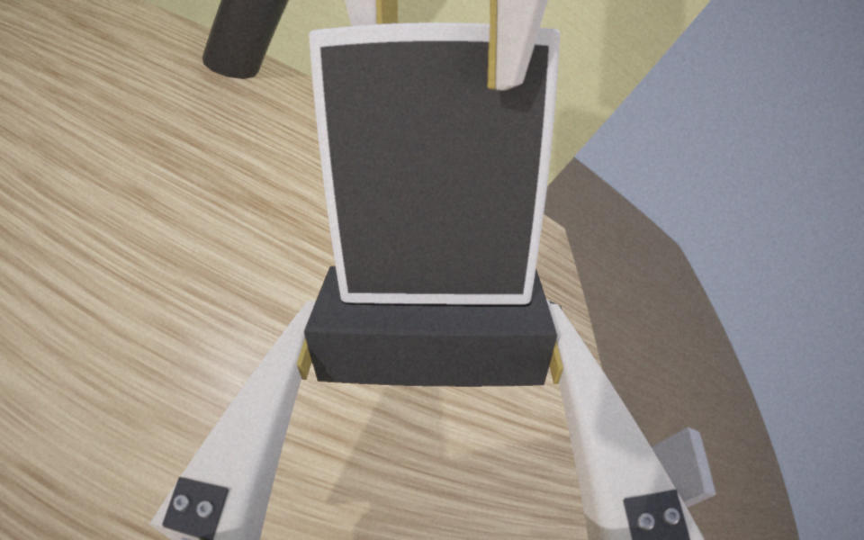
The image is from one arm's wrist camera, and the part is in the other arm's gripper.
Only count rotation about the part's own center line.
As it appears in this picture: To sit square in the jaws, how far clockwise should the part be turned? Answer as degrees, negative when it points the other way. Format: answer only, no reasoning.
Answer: 26
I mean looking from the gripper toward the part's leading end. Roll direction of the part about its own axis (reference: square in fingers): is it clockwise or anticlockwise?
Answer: Anticlockwise
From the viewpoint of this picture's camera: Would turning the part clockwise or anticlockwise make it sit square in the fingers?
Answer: Clockwise
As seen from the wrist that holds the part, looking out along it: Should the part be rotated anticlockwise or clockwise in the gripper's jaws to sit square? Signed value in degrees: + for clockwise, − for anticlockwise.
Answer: 26
